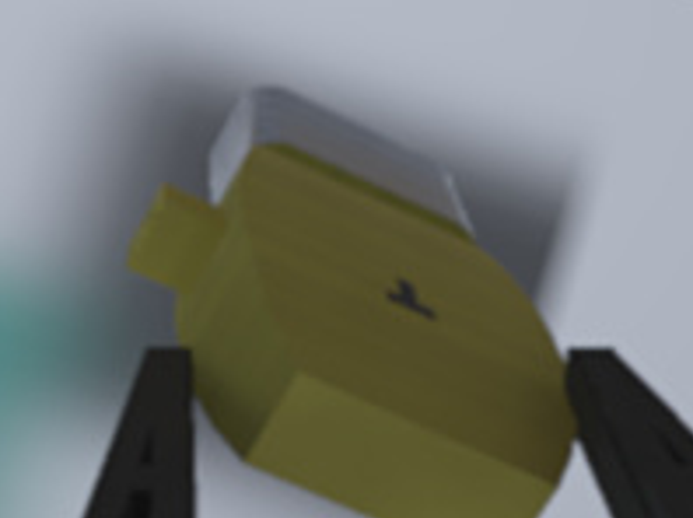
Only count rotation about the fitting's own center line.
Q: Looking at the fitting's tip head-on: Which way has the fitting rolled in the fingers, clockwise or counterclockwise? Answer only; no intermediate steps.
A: Counterclockwise
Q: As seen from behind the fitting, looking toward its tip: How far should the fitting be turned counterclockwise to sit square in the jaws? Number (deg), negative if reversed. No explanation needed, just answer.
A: 27
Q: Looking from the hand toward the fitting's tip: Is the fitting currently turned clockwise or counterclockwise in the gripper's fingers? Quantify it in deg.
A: Clockwise, 27°
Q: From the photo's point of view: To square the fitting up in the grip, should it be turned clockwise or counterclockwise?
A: Counterclockwise
